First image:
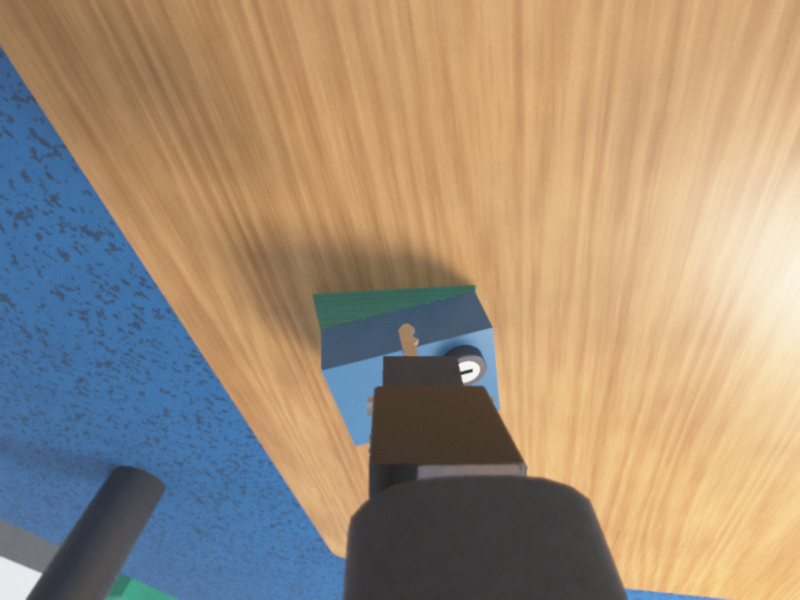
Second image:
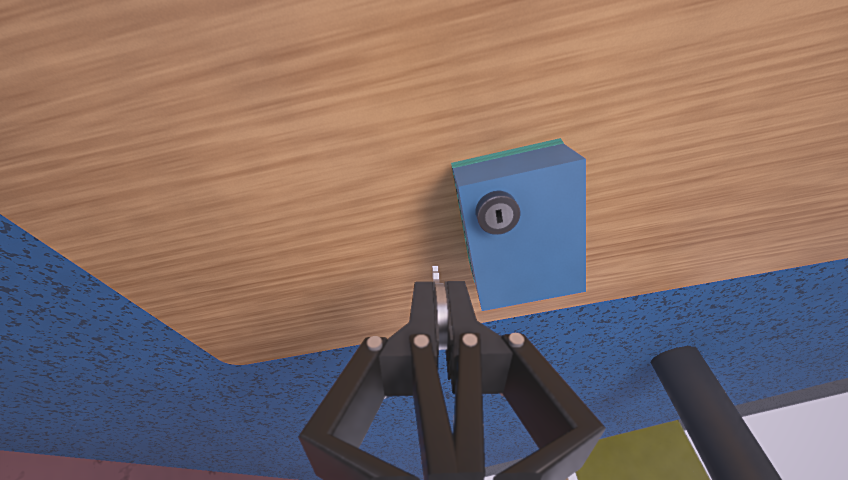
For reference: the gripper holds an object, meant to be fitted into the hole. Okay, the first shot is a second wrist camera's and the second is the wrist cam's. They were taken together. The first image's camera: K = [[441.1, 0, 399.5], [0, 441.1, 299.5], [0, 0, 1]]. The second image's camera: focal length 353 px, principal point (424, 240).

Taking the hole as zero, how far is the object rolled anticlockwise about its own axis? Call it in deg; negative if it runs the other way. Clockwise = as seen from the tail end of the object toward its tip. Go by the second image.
-12
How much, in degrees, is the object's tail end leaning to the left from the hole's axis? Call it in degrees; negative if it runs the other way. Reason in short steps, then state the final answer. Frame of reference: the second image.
Tip at (434, 267)
30 mm back along its center line: (439, 308)
If it were straight, that would be at (438, 308)
The difference has a component of 1.1 px to the right
At about 2.44 px/mm, that's 1.1 / 2.44 = 0.5 mm
Its tail end leans asin(0.5 / 30) = 1° that way, so its tip points to the left
=> -1
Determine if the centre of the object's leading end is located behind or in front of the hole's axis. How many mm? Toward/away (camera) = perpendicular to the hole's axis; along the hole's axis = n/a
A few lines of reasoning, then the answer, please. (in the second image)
The second image: tip at (434, 267), hole at (499, 216)
The first image: tip at (405, 326), hole at (465, 372)
Let g be the gap along the axis, d the offset away from the second image's camera, and s the offset to the right in the second image
s ≈ -34.5 mm
In the second image it looks 9.0 mm out along the axis: 0.48 g + 0.86 d + 0.2 s = 9.0
In the first image it looks -23.5 mm out along the axis: 0.76 g - 0.06 d + 0.65 s = -23.5
Solving: g = 0.0 mm, d = 18.5 mm
=> Behind, 18.5 mm
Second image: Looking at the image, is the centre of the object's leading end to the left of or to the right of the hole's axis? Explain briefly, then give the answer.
Tip at (434, 267), hole at (499, 216)
Gap along the axis ≈ 0.2 mm
Pushed straight in, it lands at (434, 267)
Its miss has a component of 74.8 px to the left
Scale that way ≈ 2.17 px/mm
Offset = 74.8 / 2.17 = 34.5 mm
=> Left
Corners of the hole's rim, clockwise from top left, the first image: (457, 372), (472, 368), (473, 372), (458, 376)
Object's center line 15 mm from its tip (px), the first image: (412, 353)
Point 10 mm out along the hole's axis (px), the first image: (471, 389)
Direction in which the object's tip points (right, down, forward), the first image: [-0.15, -0.60, 0.78]
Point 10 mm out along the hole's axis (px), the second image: (504, 226)
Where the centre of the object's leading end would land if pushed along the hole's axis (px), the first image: (405, 325)
